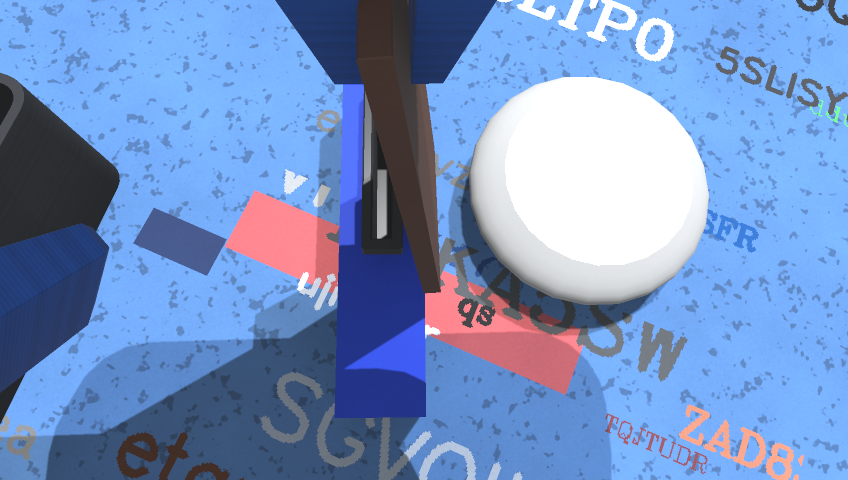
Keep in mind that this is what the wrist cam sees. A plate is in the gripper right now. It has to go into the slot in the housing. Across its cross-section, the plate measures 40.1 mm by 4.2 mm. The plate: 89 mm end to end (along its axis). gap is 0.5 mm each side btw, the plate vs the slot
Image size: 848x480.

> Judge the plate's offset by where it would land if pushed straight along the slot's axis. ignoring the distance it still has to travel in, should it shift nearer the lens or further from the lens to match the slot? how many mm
further from the lens, 15.4 mm
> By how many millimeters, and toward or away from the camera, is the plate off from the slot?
15.4 mm toward the camera.
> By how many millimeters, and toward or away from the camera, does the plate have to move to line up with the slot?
15.4 mm away from the camera.
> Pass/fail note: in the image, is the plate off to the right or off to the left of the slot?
Off to the right
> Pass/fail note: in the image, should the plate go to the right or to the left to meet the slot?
To the left
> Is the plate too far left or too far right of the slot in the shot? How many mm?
Right, 12.7 mm
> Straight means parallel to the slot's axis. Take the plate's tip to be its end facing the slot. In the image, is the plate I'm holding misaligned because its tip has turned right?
Yes
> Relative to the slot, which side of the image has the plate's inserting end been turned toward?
Right
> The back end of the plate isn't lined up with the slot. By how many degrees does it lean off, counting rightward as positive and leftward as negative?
-8°
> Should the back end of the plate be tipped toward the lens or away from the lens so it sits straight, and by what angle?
Toward the lens, 6°
